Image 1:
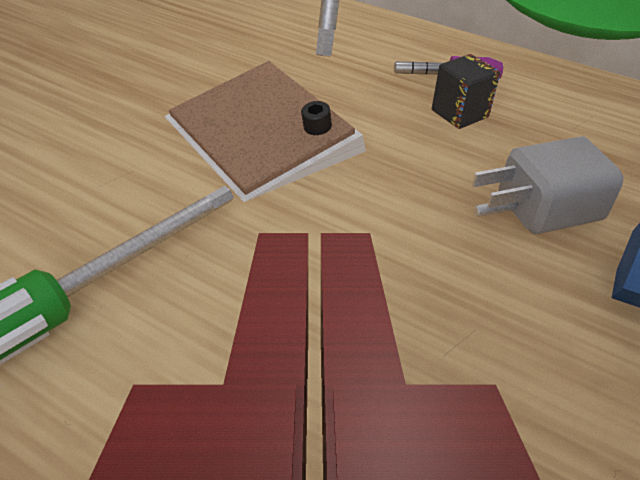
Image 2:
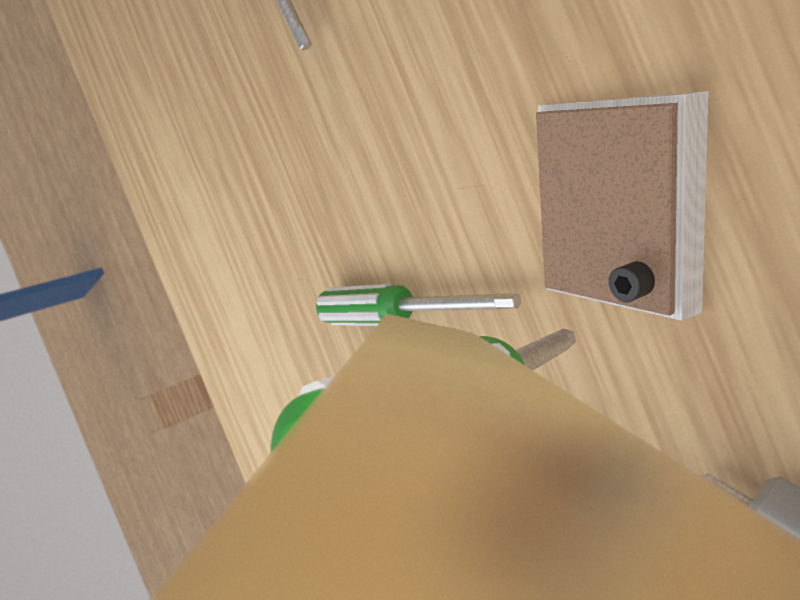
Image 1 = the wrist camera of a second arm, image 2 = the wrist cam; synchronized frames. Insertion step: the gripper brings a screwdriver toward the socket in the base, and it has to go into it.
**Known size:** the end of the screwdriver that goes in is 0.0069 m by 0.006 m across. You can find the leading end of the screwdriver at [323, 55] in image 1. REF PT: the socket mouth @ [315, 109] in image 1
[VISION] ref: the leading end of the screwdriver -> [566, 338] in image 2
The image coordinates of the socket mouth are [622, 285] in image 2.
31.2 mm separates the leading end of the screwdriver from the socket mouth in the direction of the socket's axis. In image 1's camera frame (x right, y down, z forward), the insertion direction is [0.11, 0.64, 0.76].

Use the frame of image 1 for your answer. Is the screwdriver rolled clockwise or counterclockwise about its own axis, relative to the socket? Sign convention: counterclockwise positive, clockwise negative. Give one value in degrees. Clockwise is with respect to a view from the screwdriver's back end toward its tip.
-10

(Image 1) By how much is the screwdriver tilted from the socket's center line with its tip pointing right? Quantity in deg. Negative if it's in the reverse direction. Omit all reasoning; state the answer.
-14

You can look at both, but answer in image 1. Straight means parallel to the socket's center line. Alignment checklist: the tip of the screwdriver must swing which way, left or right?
right

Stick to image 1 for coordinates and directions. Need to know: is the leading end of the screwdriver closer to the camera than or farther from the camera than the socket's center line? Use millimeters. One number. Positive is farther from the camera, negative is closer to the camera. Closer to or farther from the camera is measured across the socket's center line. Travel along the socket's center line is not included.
-8

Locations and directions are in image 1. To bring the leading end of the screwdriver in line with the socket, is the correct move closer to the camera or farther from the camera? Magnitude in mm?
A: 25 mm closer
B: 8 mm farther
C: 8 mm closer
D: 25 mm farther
B

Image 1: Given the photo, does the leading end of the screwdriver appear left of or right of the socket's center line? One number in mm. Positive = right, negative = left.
+6

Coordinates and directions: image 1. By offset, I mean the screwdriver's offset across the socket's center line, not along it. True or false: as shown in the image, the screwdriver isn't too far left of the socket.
True

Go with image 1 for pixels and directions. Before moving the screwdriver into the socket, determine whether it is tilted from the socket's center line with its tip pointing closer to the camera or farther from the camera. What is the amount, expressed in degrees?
Closer, 28°

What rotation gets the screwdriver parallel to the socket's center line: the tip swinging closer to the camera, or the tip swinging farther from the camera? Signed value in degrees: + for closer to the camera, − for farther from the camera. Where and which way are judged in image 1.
-28
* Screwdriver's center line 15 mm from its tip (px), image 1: [328, 15]
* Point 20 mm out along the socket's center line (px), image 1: [310, 70]
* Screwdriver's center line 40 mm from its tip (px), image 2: [531, 356]
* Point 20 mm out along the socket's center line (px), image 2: [585, 300]
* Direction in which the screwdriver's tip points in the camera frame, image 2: [0.47, -0.07, 0.88]
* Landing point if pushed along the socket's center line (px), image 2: [625, 311]
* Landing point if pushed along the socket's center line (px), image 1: [330, 118]
